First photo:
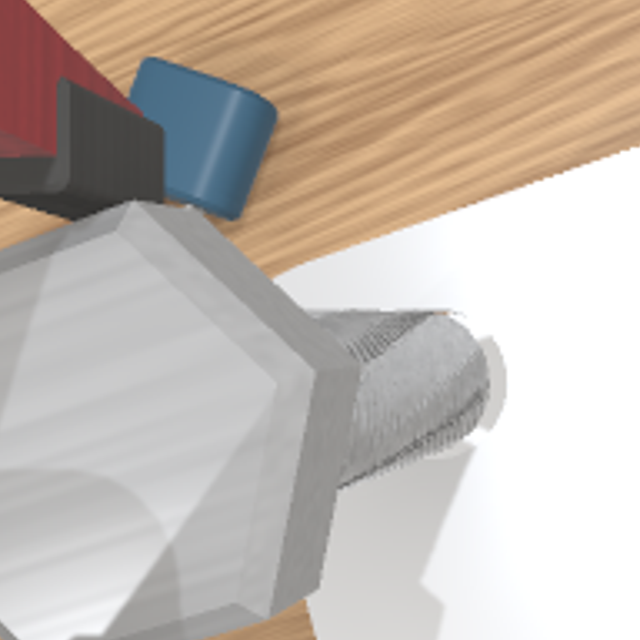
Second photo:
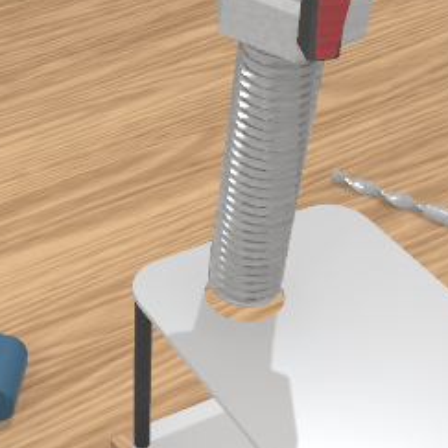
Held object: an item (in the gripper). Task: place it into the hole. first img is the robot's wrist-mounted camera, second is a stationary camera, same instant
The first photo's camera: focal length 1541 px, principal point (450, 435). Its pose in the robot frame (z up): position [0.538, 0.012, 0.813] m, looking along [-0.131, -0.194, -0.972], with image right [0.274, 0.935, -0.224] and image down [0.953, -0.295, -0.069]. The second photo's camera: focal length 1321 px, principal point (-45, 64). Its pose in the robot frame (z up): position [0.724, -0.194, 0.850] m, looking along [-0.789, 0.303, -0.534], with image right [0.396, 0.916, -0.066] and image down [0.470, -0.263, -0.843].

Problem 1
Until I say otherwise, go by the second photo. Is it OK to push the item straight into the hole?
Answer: No. Tilt the item's back end 3 degrees left and 8 degrees away from the camera, pivoting on its tip. Then guide it straight in.
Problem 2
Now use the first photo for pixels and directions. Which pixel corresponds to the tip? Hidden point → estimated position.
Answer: (422, 381)
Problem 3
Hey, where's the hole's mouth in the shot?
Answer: (433, 384)
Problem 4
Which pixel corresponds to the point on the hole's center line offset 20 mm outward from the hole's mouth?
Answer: (397, 368)
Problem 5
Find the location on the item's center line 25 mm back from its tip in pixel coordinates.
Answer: (375, 390)
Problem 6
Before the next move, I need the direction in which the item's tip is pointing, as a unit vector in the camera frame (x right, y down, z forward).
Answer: [0.21, -0.08, 0.97]
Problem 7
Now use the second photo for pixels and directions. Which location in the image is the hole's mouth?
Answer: (244, 294)
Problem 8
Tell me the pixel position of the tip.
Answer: (244, 280)
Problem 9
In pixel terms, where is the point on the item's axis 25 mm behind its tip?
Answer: (254, 216)
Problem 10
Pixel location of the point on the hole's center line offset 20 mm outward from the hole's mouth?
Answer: (248, 237)
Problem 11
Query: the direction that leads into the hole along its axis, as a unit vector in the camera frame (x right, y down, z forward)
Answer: [0.07, 0.84, 0.53]
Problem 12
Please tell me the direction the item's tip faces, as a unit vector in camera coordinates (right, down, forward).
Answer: [0.04, 0.76, 0.65]
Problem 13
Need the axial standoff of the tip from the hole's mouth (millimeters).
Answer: 5.2 mm
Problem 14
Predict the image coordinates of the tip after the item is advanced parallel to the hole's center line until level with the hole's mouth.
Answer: (243, 294)
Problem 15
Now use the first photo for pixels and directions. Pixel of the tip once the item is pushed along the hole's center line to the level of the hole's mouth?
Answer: (430, 384)
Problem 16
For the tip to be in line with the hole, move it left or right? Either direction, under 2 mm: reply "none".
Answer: none
